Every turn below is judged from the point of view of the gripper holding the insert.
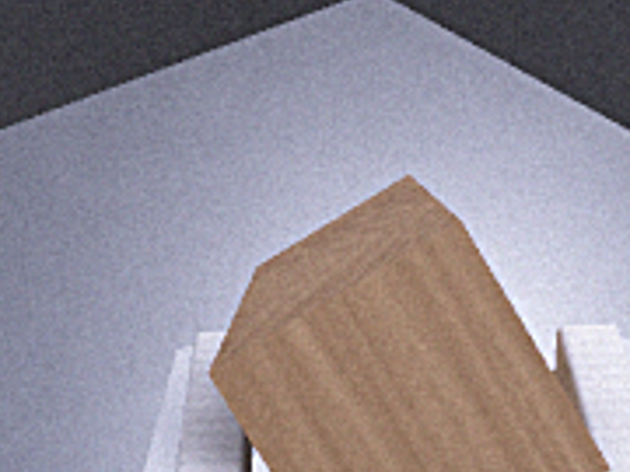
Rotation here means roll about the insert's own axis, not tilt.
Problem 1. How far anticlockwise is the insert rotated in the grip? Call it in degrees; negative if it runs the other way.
30

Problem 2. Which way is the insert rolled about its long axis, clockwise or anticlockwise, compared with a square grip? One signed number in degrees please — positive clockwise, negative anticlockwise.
-30
